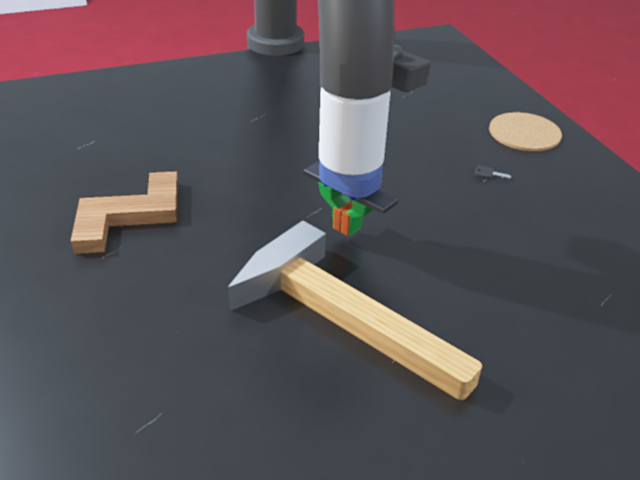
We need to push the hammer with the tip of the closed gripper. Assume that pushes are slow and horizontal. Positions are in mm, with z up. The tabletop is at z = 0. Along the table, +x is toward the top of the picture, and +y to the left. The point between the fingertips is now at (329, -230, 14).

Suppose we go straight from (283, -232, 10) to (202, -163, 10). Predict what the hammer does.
It slides, and turns clockwise by about 60° (seen from above).
